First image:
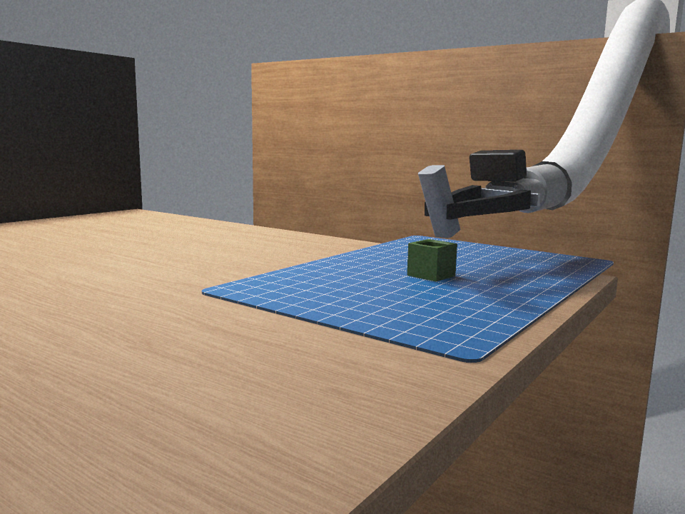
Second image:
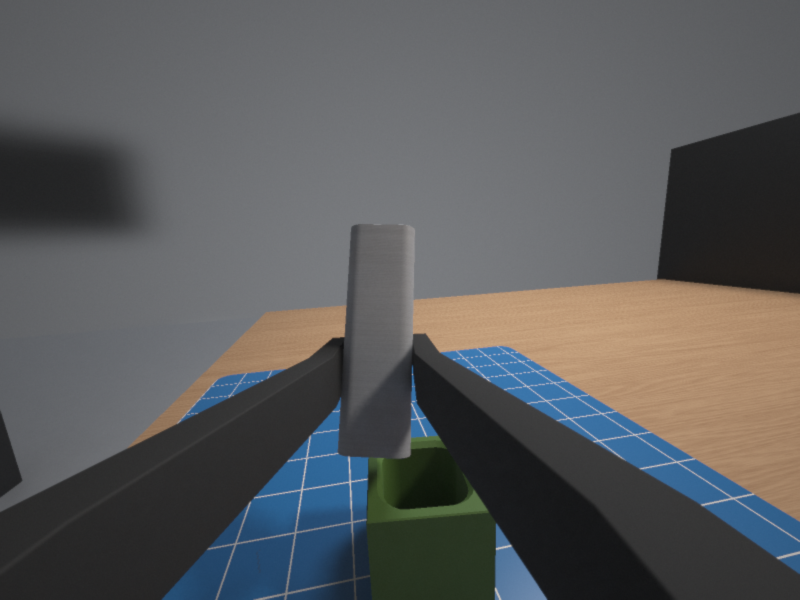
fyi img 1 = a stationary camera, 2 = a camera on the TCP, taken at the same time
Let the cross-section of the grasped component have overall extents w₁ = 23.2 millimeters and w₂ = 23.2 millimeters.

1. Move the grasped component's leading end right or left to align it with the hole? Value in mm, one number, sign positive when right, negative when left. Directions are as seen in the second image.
15.9
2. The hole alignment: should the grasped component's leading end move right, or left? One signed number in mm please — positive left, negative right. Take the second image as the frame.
-15.9
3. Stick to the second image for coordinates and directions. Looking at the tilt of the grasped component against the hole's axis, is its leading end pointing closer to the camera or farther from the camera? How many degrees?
22° closer
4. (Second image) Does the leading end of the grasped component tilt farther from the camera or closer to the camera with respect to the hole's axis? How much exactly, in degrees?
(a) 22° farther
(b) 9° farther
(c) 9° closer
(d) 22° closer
d
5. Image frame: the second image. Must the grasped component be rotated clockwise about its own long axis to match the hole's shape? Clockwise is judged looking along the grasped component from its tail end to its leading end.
no
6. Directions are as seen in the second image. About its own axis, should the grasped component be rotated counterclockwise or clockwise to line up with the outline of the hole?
counterclockwise
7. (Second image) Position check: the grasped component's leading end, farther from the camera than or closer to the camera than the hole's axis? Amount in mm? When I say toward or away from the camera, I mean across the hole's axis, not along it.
4.7 mm closer
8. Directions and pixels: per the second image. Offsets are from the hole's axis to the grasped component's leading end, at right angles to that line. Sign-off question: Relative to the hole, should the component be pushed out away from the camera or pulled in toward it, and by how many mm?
Out away from the camera, 4.7 mm
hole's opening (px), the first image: [432, 243]
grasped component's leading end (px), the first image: [447, 232]
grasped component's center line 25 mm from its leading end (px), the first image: [442, 212]
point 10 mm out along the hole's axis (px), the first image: [433, 234]
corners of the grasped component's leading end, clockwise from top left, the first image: [433, 236], [445, 227], [462, 228], [450, 238]
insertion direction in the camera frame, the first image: [-0.02, 0.98, 0.21]
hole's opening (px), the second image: [422, 469]
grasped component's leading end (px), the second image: [375, 447]
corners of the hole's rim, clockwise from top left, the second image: [381, 447], [452, 441], [474, 498], [383, 506]
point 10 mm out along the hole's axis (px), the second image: [421, 445]
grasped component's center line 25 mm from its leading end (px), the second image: [378, 372]
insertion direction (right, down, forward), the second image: [0.05, 0.98, 0.19]
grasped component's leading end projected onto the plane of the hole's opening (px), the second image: [377, 482]
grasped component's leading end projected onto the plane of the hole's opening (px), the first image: [447, 244]
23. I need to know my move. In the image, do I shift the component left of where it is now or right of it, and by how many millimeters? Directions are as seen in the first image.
Left of it, 15.7 mm
